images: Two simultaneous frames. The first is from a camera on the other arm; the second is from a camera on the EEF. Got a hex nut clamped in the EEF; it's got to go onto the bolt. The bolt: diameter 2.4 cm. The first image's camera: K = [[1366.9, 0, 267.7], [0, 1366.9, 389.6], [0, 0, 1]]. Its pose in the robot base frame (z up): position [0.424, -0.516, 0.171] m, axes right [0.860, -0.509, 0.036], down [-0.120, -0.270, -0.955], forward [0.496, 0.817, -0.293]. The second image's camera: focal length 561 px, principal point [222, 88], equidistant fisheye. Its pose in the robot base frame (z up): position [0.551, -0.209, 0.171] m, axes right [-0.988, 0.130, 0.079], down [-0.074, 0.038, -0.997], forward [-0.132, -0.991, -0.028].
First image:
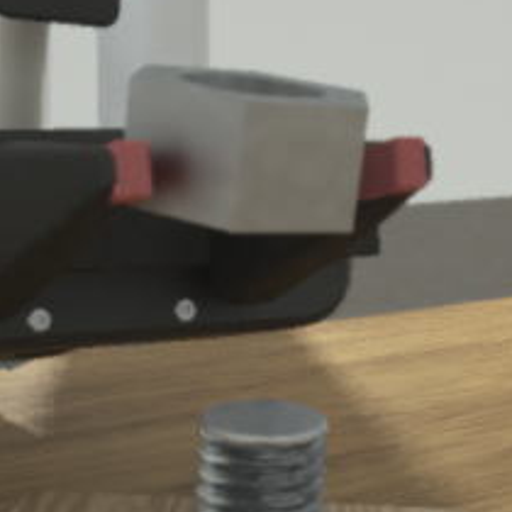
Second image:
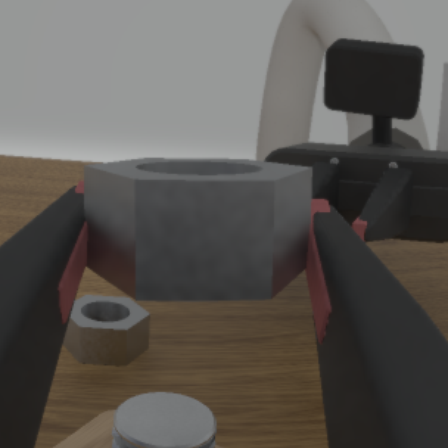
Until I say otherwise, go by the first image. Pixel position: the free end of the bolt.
[263, 417]

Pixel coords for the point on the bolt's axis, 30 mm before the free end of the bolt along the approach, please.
[269, 252]

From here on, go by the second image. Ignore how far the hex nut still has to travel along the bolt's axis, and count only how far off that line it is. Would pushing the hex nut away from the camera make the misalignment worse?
No

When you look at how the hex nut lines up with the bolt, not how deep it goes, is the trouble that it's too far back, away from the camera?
No

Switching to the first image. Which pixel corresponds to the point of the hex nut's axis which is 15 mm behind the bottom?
[248, 117]

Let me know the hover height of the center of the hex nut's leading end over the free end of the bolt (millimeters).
38.0

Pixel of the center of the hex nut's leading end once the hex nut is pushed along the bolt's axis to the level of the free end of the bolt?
[232, 416]

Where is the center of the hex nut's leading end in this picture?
[238, 205]

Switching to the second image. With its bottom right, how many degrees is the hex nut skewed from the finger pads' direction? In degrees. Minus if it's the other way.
3.5

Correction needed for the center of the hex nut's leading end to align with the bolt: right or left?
left

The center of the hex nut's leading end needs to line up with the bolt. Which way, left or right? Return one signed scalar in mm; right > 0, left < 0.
-4.9

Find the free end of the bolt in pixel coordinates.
[165, 417]

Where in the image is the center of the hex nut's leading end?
[198, 269]

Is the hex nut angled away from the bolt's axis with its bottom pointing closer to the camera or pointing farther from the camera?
closer

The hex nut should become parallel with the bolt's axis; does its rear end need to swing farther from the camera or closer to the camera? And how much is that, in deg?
3.8° closer

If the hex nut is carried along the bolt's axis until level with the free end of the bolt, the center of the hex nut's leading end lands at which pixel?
[187, 425]

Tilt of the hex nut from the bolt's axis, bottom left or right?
right

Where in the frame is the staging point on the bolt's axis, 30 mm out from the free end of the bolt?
[171, 299]
